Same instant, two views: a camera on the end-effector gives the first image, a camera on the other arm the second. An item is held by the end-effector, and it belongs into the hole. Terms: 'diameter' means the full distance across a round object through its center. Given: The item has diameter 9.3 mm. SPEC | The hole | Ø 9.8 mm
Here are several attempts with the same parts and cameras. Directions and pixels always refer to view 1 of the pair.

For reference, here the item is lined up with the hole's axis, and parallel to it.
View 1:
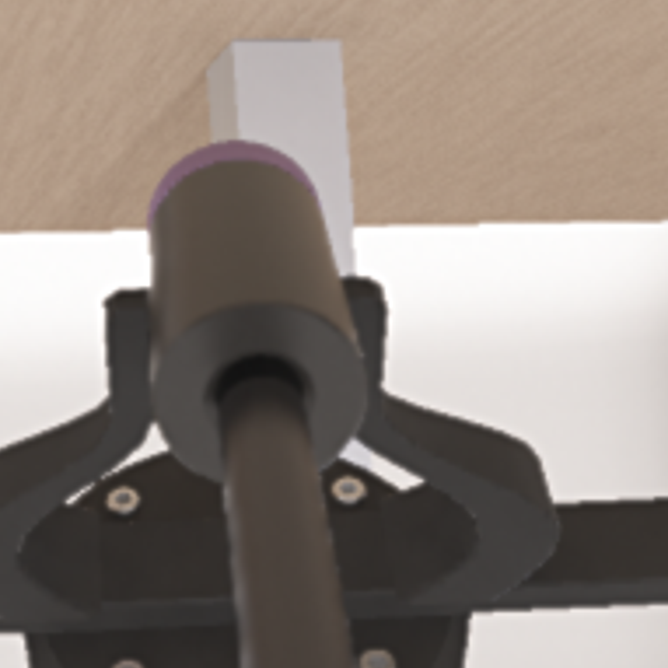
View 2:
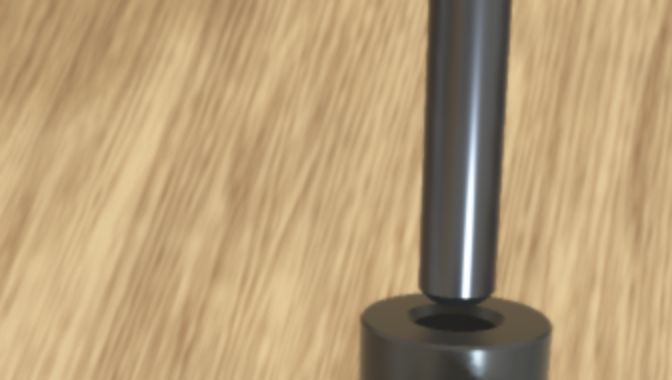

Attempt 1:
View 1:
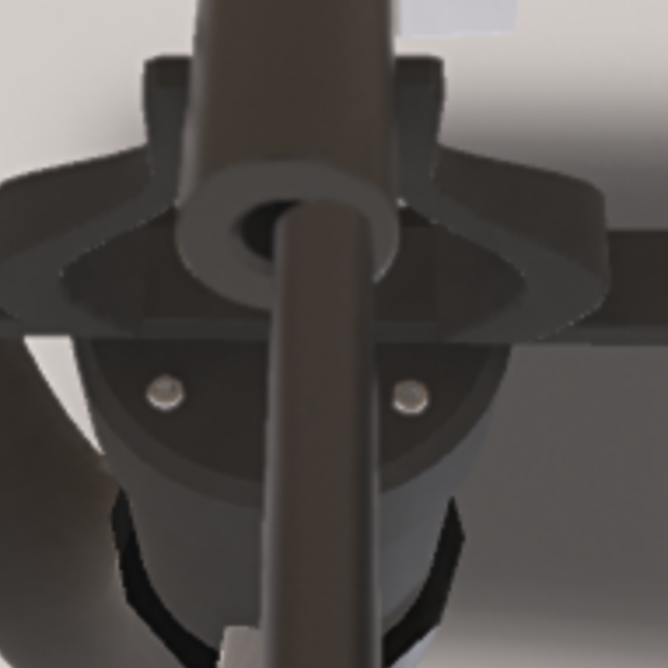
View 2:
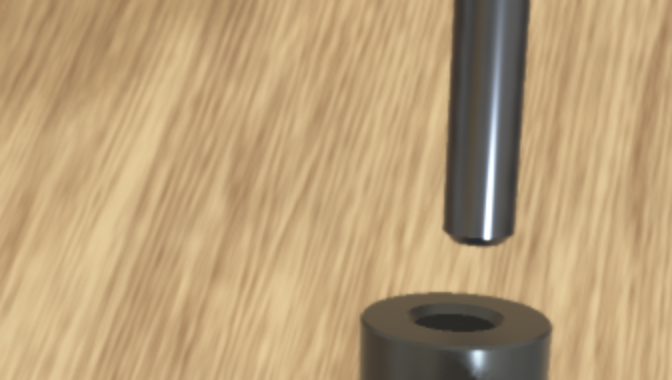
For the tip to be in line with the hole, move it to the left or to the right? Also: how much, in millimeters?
3.7 mm left
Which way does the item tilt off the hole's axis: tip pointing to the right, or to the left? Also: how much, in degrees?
0 degrees
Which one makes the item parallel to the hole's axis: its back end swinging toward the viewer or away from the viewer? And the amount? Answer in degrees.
1 degree toward
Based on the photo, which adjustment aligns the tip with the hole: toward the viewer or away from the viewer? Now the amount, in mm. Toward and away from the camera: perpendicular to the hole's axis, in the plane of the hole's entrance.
9.9 mm away
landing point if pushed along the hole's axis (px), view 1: [324, 170]

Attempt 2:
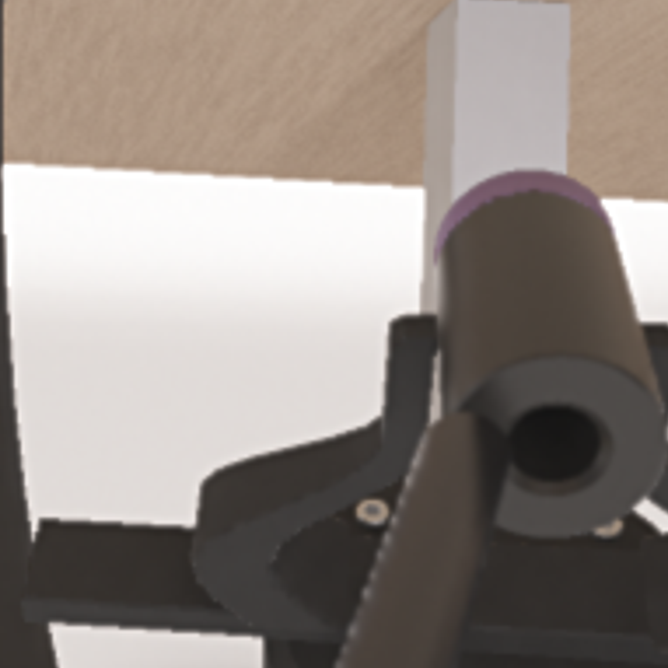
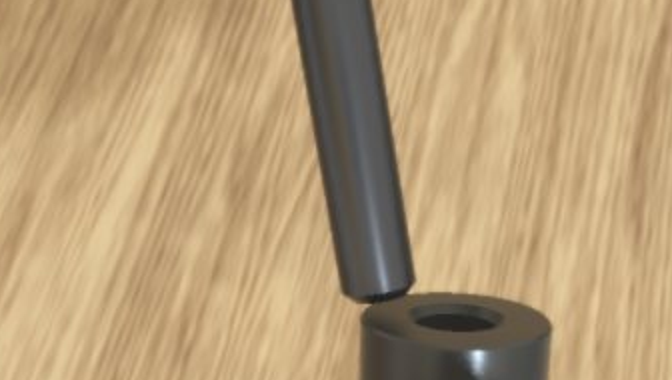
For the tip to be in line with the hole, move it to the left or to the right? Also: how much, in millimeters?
8.7 mm right
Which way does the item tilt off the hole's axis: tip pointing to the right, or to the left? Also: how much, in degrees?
9 degrees right
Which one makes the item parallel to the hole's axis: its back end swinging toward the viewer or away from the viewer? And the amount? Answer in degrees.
7 degrees away
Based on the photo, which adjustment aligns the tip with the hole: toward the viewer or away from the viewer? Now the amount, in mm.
2.7 mm away
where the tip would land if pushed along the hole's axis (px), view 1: [467, 436]

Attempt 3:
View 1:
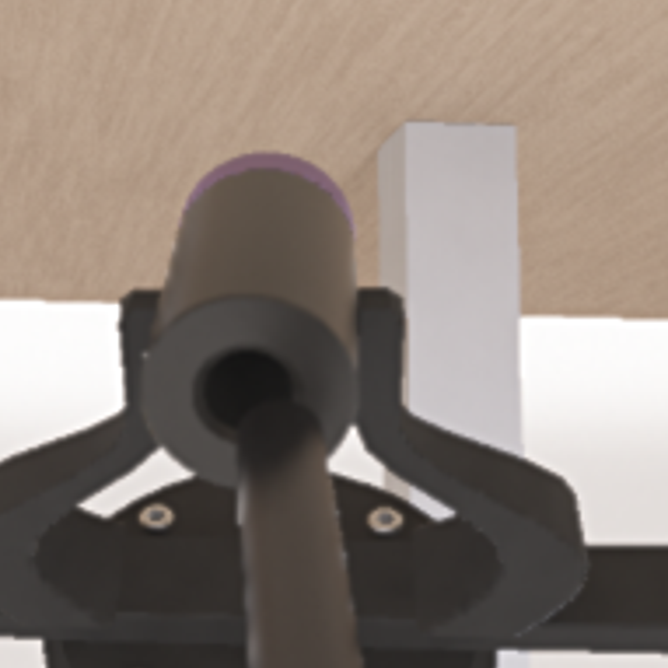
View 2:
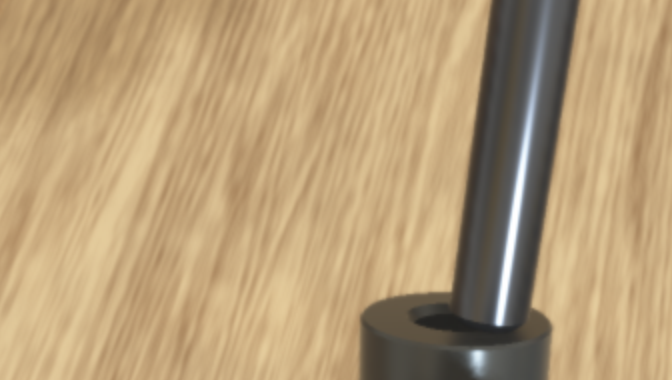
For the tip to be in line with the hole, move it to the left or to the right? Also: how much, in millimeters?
3.6 mm left
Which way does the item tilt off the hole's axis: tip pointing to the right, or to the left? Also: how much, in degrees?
5 degrees left
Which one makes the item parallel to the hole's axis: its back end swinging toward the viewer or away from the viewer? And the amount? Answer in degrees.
0 degrees
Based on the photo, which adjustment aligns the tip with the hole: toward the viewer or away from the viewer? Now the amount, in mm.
3.8 mm toward
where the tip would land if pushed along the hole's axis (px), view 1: [279, 431]

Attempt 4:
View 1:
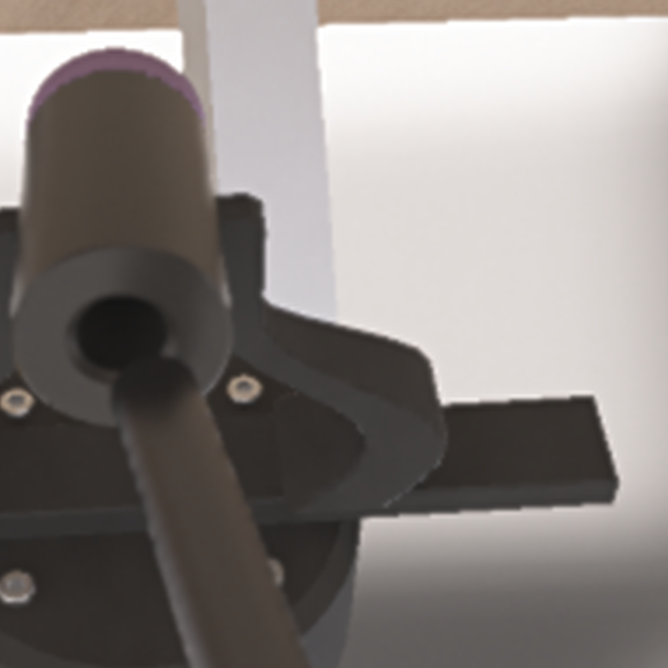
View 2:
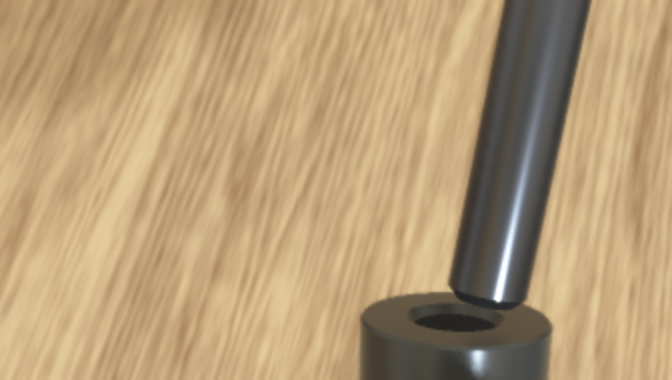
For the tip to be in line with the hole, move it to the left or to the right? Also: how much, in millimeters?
2.9 mm left
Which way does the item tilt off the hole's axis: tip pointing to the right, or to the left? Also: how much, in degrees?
9 degrees left
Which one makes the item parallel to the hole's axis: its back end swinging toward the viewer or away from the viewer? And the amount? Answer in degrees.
3 degrees away
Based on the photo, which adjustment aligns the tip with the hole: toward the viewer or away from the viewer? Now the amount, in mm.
4.0 mm toward
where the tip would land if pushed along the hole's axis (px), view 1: [150, 370]

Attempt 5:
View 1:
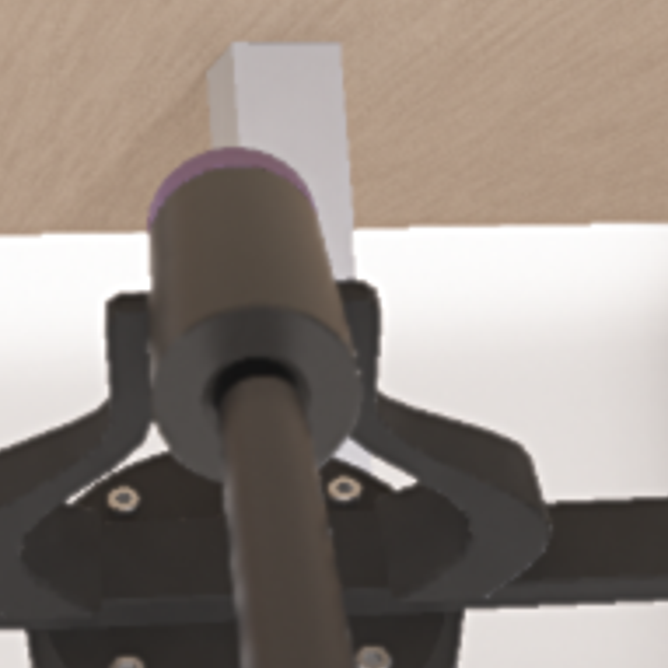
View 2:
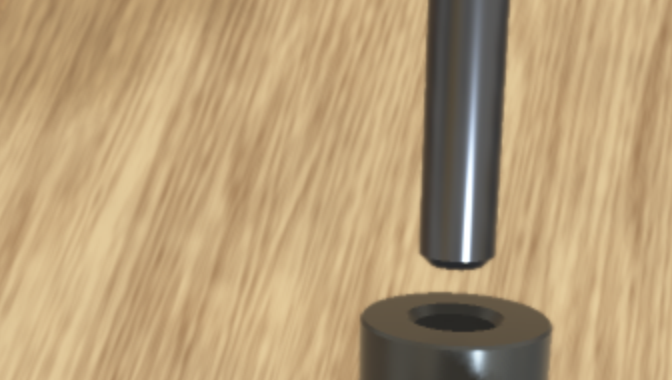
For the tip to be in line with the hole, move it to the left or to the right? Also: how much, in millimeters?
0.4 mm left
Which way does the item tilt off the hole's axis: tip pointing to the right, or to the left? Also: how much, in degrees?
0 degrees
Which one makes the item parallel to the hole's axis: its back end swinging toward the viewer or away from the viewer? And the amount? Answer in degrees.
0 degrees
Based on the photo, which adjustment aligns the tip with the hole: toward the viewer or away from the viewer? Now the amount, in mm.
2.2 mm away
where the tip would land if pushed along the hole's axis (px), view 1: [257, 382]
